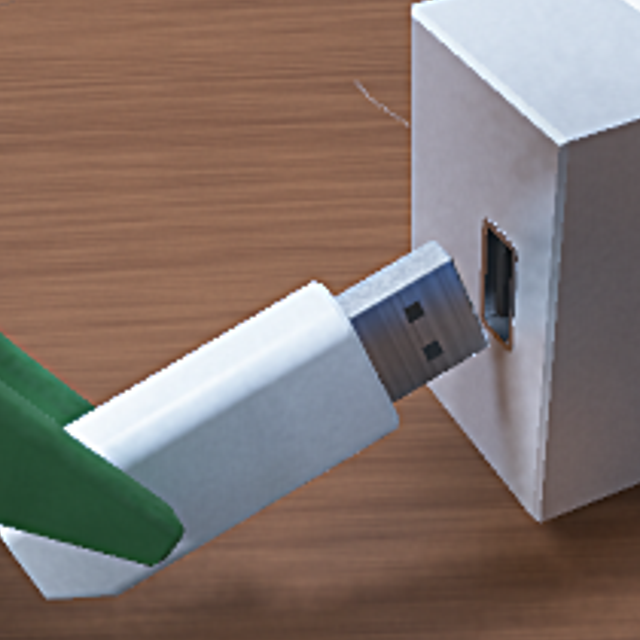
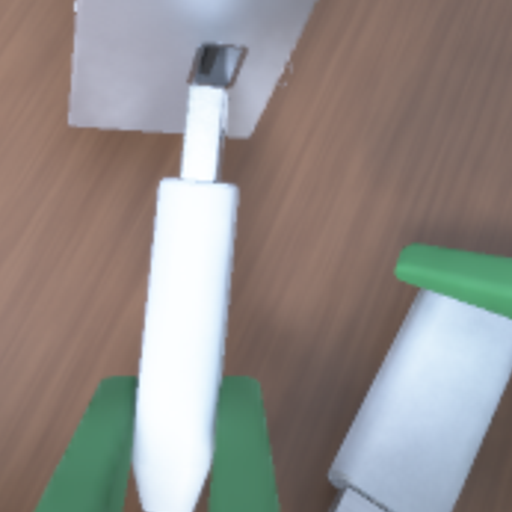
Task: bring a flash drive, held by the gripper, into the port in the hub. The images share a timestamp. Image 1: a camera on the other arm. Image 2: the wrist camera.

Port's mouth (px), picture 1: (498, 286)
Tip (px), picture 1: (462, 292)
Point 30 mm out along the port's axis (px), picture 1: (224, 380)
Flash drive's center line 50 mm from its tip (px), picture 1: (29, 548)
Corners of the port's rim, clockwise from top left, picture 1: (487, 225), (513, 251), (508, 345), (484, 318)
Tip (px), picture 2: (209, 90)
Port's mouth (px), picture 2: (216, 66)
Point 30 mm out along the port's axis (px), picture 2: (211, 293)
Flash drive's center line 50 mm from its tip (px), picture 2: (170, 495)
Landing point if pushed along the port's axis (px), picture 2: (210, 66)
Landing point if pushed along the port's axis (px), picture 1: (493, 281)
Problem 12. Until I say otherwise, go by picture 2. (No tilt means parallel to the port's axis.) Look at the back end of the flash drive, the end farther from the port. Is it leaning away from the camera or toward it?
Away
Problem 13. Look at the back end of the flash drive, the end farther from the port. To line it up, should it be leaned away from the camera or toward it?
Toward it
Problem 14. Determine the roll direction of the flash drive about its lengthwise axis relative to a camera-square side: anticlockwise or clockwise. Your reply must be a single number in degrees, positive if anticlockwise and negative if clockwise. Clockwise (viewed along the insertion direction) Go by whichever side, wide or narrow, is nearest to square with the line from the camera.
4
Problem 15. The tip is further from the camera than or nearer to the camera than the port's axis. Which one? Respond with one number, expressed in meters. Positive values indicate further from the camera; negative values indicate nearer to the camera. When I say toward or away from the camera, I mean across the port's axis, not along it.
-0.0001
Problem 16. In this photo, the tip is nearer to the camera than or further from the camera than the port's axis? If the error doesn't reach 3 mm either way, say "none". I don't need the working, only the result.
none
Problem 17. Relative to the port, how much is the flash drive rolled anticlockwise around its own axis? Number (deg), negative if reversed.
11
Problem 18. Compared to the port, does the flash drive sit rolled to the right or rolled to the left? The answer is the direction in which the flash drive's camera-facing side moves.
Left
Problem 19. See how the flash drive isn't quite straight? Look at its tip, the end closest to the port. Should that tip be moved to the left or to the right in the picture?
Left
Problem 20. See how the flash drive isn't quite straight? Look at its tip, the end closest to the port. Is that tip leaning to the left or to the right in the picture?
Right
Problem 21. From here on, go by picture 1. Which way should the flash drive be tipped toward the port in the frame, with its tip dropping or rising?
dropping
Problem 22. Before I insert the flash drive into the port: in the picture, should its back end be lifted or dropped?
Lifted
